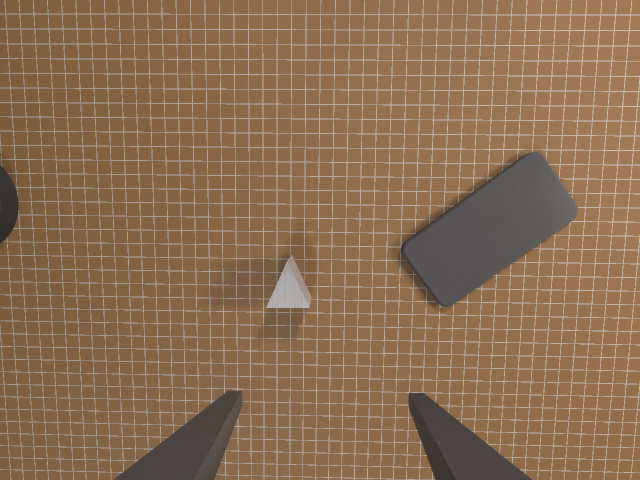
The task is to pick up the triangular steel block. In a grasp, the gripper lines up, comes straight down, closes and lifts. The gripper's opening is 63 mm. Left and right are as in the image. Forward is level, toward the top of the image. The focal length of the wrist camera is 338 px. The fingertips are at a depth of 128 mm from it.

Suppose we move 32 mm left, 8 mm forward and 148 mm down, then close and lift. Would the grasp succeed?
Yes
